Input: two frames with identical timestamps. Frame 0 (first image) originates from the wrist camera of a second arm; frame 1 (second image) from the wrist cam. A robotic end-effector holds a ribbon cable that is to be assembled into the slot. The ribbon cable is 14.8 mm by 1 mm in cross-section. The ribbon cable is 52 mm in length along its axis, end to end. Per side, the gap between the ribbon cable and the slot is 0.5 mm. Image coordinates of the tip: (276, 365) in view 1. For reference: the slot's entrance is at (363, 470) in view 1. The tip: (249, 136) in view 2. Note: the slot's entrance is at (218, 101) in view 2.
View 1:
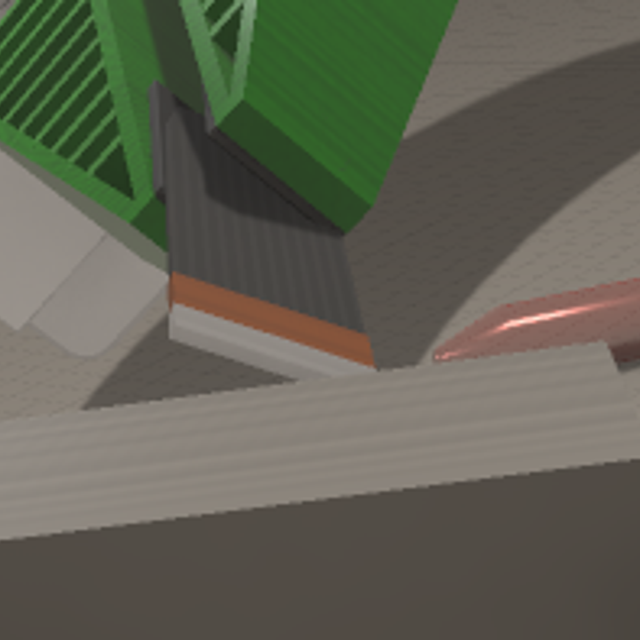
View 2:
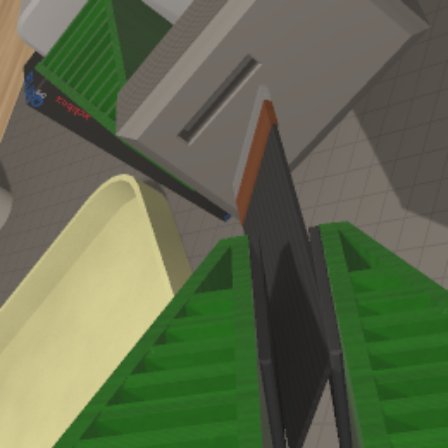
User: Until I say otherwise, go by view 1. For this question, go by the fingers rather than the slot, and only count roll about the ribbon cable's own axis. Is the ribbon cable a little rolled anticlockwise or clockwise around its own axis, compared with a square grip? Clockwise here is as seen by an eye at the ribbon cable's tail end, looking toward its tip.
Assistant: clockwise

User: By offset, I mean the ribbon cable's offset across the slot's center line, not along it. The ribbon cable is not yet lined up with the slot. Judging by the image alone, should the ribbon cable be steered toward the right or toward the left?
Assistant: Toward the right

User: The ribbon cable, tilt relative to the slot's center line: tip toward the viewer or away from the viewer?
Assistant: toward

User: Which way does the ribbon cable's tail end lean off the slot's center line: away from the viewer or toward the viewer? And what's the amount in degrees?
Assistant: away, 3°

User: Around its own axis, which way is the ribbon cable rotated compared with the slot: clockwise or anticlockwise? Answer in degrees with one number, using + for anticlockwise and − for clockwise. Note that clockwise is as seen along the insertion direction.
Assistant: 27

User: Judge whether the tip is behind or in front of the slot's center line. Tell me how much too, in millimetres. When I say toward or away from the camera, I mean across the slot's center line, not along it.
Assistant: behind, 0.3 mm

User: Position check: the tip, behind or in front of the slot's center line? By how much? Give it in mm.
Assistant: behind, 0.3 mm

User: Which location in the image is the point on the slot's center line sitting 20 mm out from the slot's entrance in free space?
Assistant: (335, 328)

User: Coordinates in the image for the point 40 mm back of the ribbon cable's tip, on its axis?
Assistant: (248, 175)

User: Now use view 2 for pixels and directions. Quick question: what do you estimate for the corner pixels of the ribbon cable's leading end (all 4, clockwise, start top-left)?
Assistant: (259, 84), (267, 85), (240, 185), (232, 184)

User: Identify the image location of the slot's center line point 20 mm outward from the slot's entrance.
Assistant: (226, 169)

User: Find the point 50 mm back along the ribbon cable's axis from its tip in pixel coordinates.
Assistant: (311, 394)

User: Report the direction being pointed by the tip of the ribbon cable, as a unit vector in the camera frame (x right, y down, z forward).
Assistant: [-0.08, -0.65, 0.76]

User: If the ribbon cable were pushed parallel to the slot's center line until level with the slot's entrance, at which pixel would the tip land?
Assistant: (240, 81)

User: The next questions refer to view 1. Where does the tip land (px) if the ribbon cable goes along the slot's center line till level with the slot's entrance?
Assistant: (293, 487)

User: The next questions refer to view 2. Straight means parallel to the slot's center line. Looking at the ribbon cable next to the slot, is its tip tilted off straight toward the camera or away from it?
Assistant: Its tip is tilted off toward the camera.

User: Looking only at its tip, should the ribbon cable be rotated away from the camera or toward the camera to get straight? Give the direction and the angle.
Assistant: Away from the camera, 3°

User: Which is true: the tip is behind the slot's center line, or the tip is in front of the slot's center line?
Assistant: in front
